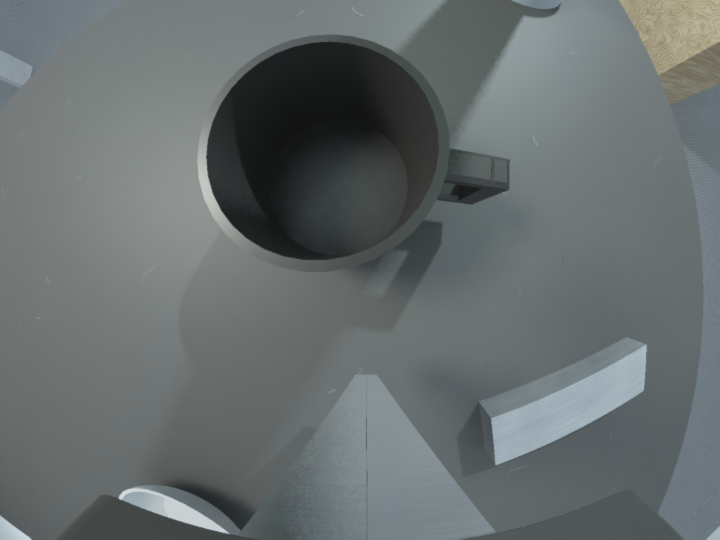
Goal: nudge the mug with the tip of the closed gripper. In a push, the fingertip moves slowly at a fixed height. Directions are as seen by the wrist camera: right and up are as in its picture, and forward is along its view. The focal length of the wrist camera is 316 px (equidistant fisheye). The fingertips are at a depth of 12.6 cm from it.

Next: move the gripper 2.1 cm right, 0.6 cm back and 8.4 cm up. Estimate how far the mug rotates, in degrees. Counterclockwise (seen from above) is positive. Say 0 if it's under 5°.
29

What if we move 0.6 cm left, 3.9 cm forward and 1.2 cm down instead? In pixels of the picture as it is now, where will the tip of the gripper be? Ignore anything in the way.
[353, 383]

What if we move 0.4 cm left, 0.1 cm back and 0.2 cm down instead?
[356, 394]

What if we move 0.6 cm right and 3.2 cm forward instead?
[375, 366]

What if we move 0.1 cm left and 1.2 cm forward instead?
[364, 378]
